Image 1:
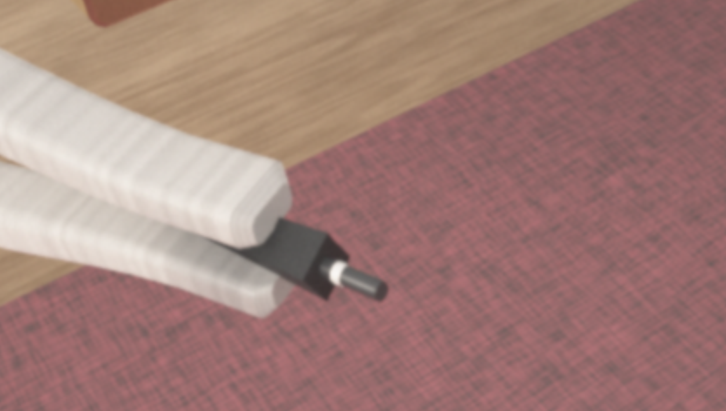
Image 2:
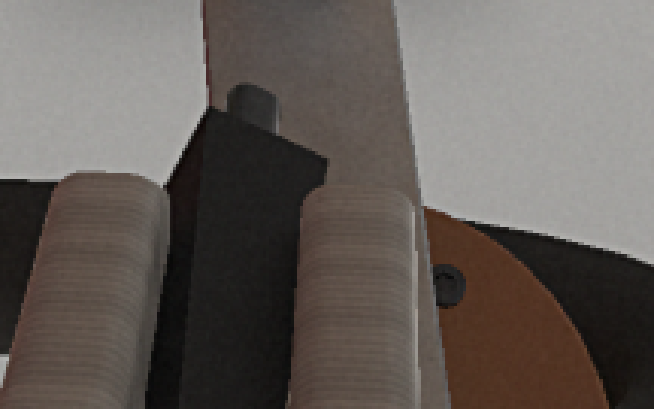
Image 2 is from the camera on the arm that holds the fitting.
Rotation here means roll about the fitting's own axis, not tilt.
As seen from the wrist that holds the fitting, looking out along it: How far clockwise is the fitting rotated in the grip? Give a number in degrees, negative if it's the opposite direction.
24
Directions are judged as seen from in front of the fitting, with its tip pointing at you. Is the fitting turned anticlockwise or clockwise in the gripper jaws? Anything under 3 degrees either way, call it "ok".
anticlockwise
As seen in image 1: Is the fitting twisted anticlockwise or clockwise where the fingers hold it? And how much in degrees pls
anticlockwise, 24 degrees
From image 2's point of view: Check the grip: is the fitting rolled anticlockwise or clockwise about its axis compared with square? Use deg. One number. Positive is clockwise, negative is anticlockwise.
24
